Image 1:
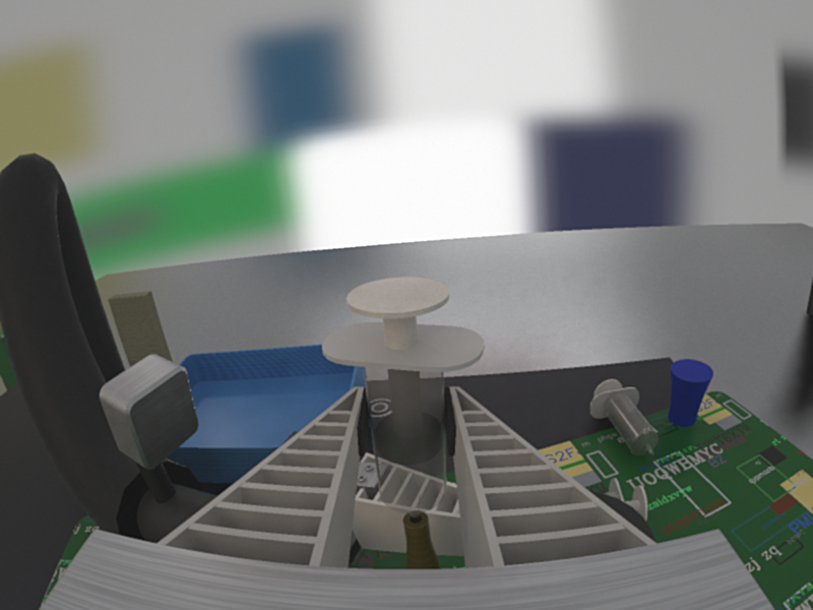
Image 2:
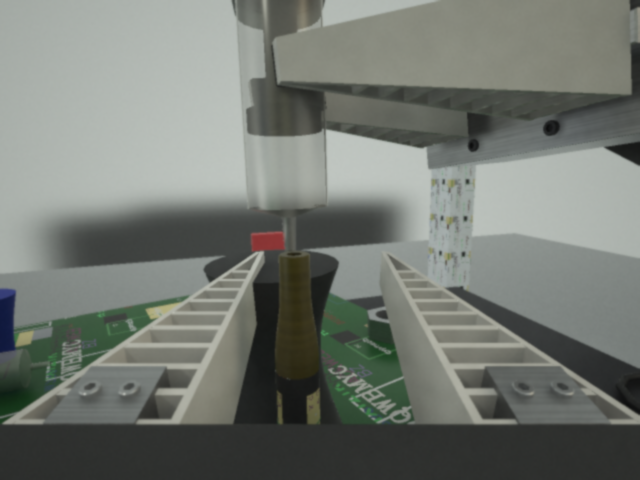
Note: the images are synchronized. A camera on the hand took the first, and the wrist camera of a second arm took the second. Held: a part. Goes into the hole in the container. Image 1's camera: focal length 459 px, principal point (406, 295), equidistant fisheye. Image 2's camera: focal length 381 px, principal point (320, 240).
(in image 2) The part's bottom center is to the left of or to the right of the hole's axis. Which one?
left

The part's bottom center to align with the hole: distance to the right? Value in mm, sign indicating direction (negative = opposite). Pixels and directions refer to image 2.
1.2

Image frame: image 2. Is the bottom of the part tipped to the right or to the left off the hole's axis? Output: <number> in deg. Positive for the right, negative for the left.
0.8

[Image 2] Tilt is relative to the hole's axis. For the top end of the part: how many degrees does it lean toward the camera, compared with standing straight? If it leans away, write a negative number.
-2.2°

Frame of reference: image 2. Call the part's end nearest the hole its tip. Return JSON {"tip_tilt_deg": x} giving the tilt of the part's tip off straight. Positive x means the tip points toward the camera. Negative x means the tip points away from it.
{"tip_tilt_deg": 2.2}
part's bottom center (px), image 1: (415, 514)
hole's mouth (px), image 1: (415, 518)
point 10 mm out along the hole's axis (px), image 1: (413, 500)
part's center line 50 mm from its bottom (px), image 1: (406, 405)
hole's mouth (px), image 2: (294, 254)
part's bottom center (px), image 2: (290, 250)
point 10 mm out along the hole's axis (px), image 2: (293, 221)
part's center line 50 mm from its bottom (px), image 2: (282, 75)
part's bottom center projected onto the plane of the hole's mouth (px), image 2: (290, 254)
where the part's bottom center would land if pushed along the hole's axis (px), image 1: (415, 516)

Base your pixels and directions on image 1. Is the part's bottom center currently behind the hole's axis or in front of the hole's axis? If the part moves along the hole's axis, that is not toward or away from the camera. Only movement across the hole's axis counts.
behind

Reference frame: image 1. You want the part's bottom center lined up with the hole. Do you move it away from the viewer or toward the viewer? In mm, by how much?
toward, 1.3 mm
